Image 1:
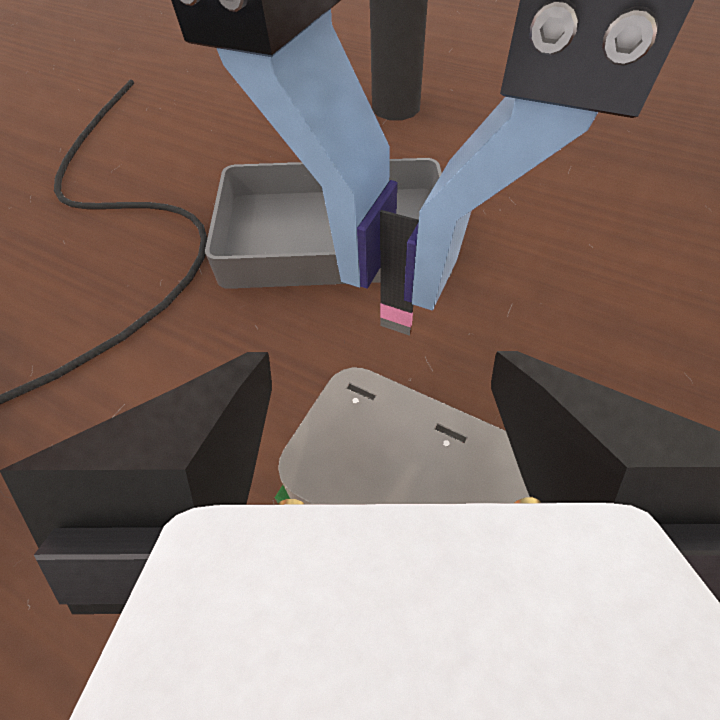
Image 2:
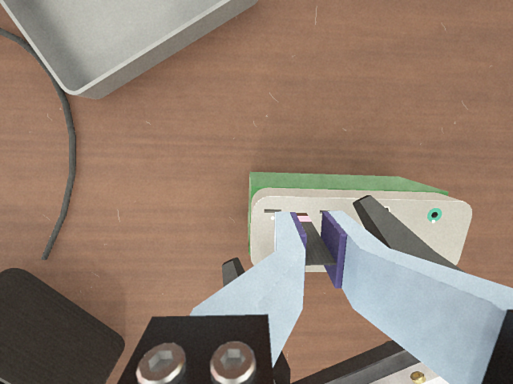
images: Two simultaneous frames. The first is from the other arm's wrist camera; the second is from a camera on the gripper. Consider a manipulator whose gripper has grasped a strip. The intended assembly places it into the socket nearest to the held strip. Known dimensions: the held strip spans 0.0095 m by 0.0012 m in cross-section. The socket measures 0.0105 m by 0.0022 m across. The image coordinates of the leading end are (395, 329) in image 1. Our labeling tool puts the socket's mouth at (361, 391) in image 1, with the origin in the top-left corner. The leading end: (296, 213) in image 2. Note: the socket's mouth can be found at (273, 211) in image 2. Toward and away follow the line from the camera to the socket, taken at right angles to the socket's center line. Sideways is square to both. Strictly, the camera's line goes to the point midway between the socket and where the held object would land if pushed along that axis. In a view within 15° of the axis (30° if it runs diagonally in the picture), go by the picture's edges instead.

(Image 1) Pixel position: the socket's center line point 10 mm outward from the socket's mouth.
(361, 376)
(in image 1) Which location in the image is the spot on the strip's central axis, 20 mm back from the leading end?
(397, 282)
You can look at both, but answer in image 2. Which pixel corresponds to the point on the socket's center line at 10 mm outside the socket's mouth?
(275, 217)
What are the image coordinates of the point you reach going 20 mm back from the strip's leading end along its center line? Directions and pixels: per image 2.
(305, 232)
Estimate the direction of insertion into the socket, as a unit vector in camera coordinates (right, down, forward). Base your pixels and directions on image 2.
[-0.05, -0.26, 0.96]
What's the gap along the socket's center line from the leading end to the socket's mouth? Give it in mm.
29 mm
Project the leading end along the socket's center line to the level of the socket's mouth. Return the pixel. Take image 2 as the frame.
(285, 196)
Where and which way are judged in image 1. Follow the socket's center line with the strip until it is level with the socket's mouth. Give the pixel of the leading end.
(390, 379)
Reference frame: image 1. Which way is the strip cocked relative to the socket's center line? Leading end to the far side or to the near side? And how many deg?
0°
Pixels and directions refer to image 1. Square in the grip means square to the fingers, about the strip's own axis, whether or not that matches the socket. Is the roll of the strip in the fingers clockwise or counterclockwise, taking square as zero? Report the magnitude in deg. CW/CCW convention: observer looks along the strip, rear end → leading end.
0°
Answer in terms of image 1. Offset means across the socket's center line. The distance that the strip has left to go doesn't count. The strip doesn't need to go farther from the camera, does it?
No, it doesn't.
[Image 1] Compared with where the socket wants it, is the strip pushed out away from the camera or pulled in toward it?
Pushed out
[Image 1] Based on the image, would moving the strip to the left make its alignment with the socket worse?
No
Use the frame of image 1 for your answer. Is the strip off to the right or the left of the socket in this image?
The right
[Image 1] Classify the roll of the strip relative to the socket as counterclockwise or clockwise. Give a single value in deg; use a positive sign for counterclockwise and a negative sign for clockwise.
3
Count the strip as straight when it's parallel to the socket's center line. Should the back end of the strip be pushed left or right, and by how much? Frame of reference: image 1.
Right, 2°
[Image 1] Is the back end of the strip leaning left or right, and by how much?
Left, 2°
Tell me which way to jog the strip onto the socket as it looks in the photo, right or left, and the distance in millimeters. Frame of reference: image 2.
Left, 10 millimeters
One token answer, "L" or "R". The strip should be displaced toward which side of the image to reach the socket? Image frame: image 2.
L
